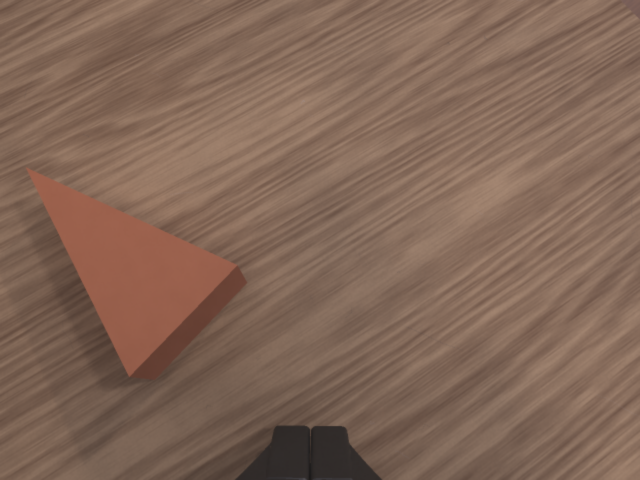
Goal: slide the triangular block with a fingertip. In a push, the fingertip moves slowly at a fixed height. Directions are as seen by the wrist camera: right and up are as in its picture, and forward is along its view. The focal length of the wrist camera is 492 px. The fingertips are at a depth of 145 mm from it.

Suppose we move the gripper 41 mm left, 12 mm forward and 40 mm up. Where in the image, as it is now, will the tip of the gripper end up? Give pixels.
[181, 311]

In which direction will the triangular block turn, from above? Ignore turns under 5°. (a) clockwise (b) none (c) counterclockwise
b

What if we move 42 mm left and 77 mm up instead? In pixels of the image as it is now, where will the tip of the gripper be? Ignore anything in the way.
[168, 191]

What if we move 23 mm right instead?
[387, 453]
